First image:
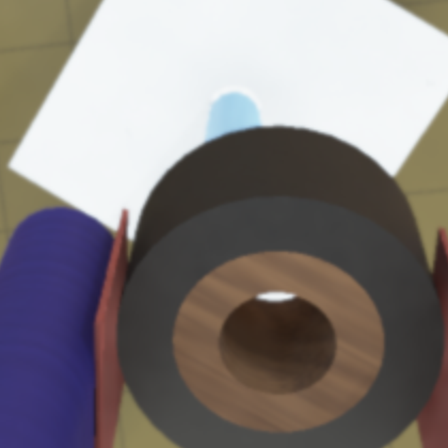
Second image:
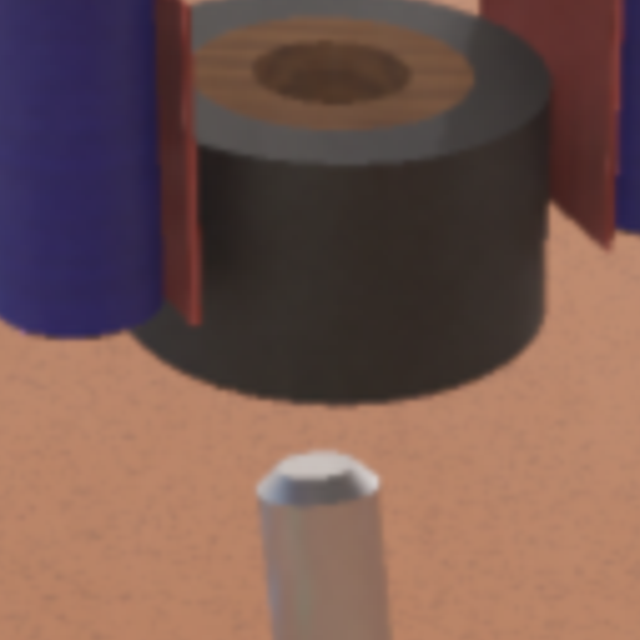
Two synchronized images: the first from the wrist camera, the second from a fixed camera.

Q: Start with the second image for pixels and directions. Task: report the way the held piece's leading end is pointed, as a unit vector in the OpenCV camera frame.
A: [-0.10, 0.82, 0.56]
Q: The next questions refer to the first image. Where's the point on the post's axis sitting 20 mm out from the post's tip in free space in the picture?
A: (229, 323)
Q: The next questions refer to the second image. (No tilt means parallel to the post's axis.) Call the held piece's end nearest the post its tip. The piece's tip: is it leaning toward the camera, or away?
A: away
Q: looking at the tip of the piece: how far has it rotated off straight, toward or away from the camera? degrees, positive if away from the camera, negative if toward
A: +10.7°
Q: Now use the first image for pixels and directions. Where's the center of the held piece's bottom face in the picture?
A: (274, 255)
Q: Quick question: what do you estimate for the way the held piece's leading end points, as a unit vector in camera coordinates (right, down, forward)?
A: [0.13, -0.40, 0.91]
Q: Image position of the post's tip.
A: (230, 270)
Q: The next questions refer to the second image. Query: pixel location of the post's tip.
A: (315, 465)
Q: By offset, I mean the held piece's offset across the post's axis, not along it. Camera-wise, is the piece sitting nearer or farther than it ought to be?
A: farther
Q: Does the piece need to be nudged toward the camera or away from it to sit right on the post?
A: Toward it
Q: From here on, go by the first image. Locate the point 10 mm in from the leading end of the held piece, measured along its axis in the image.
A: (275, 297)
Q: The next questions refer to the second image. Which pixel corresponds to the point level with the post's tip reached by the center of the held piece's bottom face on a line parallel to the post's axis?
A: (345, 436)
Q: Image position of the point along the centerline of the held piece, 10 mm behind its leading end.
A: (332, 191)
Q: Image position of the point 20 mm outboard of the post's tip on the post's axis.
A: (290, 206)
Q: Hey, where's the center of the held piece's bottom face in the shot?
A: (333, 312)
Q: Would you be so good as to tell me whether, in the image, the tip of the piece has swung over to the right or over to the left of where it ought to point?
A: It has swung 4.2° over to the left.
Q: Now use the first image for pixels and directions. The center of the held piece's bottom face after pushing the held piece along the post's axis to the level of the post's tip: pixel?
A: (271, 233)
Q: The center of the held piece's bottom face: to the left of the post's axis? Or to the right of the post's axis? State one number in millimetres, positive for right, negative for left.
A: +5.1
